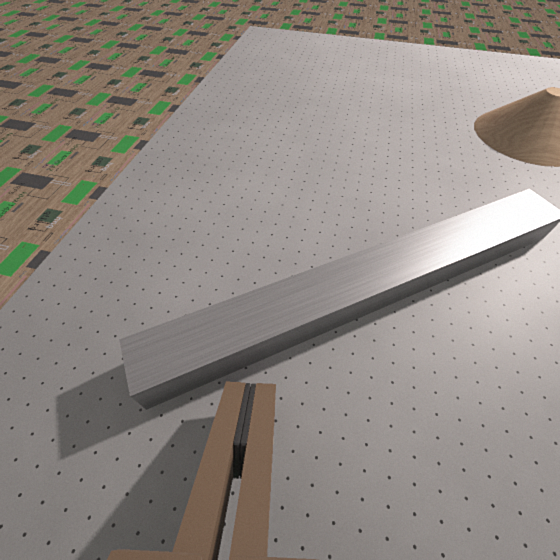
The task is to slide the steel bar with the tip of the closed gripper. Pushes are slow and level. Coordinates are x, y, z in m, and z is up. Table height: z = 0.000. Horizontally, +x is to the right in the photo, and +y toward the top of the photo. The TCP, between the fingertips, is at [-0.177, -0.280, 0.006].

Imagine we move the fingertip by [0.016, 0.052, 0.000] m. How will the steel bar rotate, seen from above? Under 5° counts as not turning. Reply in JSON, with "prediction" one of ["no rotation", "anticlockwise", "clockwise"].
{"prediction": "clockwise"}

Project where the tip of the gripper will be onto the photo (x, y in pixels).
[291, 283]

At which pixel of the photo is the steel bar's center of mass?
[373, 279]
